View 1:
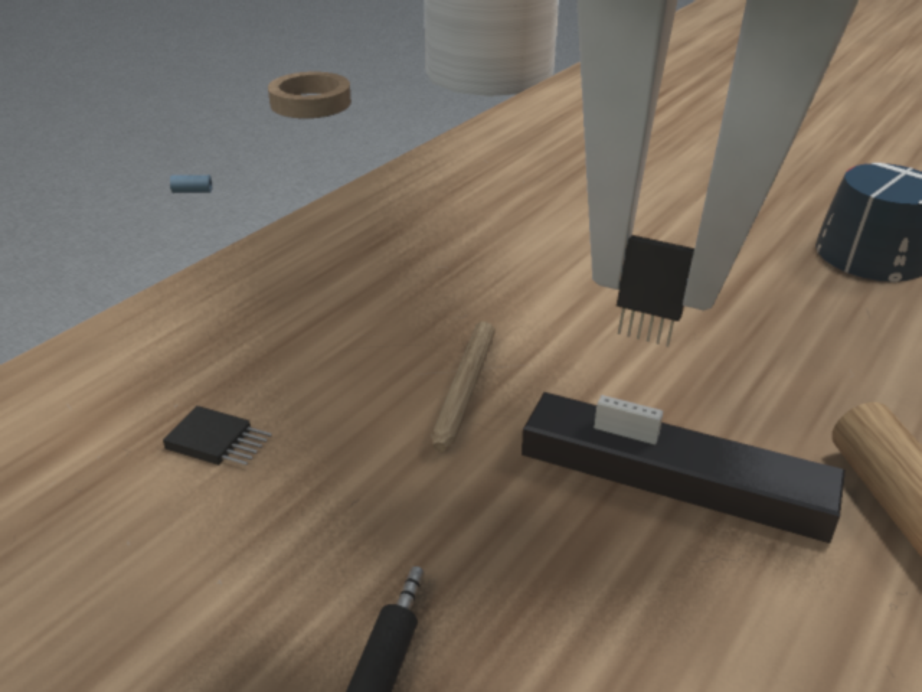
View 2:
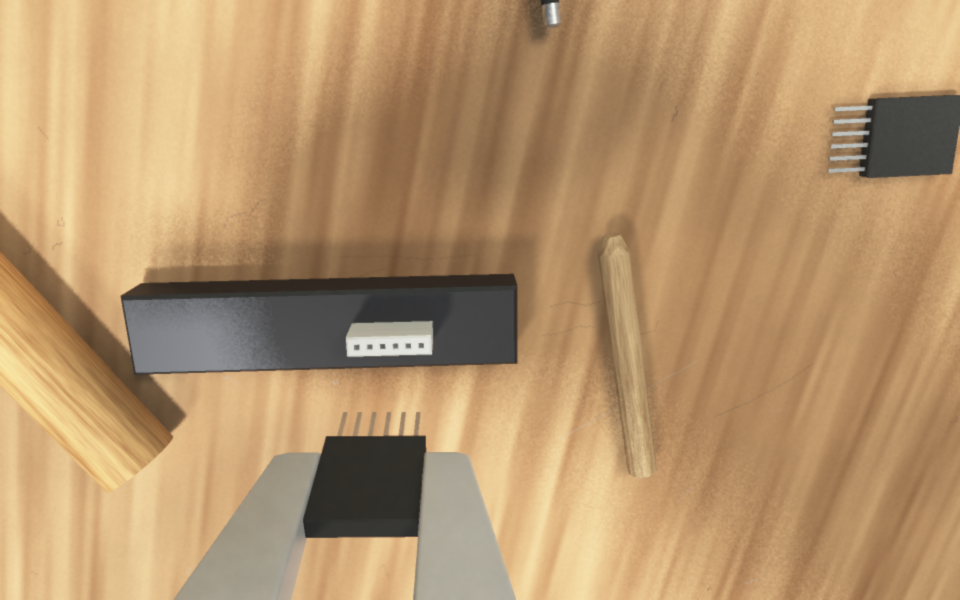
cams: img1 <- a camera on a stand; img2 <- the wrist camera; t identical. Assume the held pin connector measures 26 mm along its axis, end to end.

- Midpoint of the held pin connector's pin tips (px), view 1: (643, 340)
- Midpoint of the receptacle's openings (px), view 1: (630, 406)
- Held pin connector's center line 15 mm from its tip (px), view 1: (653, 285)
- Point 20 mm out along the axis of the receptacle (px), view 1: (639, 344)
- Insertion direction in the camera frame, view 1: [0.00, 0.81, 0.58]
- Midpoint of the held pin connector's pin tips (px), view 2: (381, 413)
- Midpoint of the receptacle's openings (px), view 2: (388, 346)
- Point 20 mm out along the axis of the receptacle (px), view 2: (377, 389)
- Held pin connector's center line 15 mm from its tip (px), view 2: (371, 473)
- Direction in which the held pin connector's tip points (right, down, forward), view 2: [-0.02, -0.46, 0.89]
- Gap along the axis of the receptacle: 0.0176 m
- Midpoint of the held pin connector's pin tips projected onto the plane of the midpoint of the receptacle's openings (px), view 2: (391, 373)
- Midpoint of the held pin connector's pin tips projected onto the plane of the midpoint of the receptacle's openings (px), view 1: (635, 393)
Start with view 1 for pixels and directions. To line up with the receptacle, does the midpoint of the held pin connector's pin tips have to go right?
No
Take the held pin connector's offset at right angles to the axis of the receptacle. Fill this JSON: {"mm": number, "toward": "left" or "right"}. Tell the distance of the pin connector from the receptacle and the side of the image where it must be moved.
{"mm": 0.8, "toward": "left"}
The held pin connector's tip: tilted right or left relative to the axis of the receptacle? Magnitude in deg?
3° left
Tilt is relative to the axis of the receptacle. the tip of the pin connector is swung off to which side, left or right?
left
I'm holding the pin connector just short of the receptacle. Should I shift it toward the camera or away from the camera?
I should shift it toward the camera.
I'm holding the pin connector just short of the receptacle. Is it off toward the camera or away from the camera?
It's off away from the camera.
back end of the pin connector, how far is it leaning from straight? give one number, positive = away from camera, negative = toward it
+11°
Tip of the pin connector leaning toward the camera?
Yes
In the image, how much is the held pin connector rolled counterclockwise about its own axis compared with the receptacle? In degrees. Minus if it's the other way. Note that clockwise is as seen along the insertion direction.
-1
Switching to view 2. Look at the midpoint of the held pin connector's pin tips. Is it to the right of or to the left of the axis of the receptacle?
Right
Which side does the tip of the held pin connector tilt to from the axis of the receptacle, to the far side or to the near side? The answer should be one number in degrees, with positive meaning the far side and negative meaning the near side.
-11
